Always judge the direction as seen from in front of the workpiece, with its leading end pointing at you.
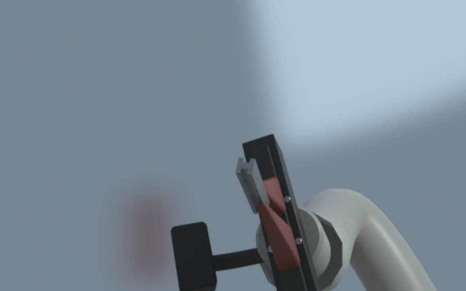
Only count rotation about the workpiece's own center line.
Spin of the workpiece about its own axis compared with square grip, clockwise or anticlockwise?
clockwise
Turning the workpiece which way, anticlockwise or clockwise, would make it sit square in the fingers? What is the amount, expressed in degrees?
anticlockwise, 23°
